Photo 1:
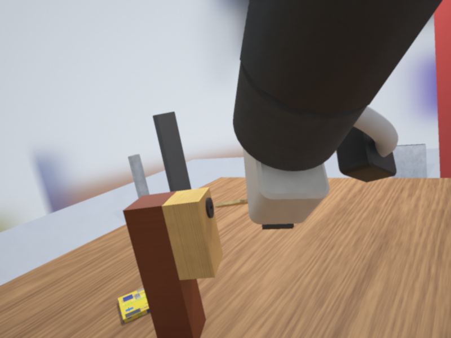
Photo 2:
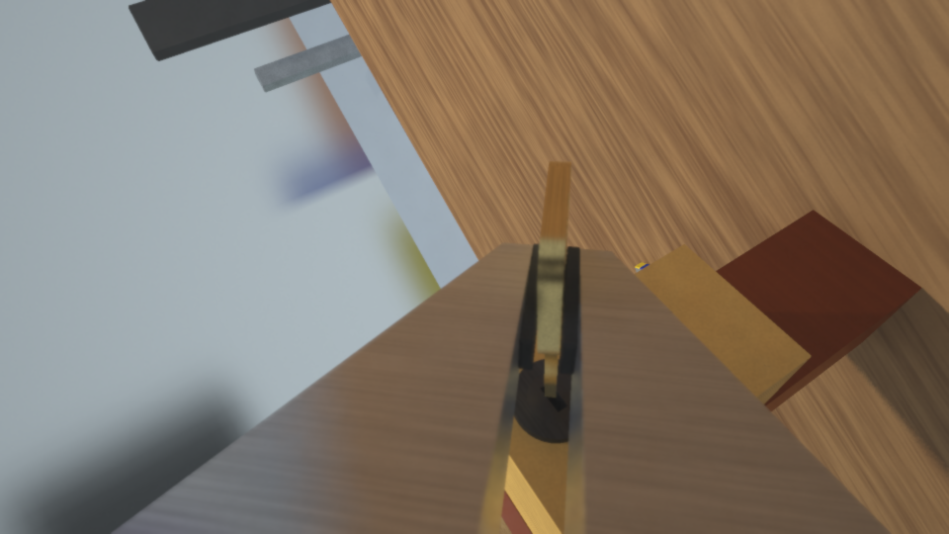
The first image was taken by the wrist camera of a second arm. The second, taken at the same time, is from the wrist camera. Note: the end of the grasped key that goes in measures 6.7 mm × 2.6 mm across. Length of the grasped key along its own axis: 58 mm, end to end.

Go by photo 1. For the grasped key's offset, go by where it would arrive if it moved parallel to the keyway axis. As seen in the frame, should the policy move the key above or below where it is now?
Below
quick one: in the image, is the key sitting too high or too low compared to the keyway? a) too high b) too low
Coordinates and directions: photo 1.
a
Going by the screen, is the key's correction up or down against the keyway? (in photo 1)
The correction is down on the screen.
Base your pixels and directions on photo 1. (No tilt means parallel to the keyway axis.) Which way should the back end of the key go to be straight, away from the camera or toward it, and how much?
Toward the camera, 6 degrees.
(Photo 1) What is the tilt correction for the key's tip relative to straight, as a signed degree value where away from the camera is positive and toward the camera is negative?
+6°
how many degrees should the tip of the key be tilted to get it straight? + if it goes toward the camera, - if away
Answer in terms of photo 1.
-6°
